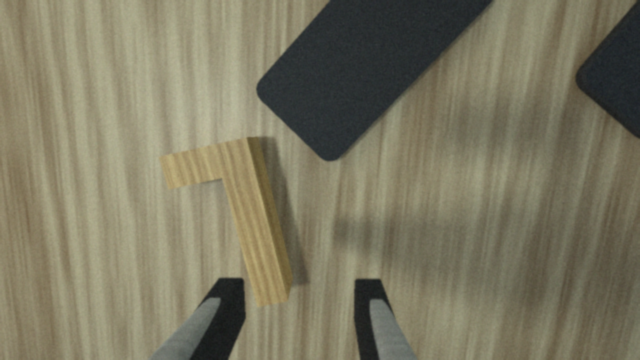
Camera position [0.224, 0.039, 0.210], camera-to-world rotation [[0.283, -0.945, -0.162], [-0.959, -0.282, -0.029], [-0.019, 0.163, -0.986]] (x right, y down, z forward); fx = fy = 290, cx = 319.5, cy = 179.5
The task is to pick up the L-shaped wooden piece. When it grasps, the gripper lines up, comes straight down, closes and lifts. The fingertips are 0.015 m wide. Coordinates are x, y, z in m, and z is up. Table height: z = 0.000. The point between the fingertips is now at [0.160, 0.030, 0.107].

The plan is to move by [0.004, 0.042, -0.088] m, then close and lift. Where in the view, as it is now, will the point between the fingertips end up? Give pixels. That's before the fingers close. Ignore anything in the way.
[252, 204]

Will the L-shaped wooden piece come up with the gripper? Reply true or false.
true

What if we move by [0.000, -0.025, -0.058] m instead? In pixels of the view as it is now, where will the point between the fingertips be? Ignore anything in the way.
[349, 255]

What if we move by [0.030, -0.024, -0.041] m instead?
[367, 214]

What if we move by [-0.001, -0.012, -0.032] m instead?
[328, 271]

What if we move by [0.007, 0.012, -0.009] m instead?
[278, 264]

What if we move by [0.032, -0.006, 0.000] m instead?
[337, 228]

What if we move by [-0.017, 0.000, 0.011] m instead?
[284, 357]

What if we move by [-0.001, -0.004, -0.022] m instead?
[311, 275]
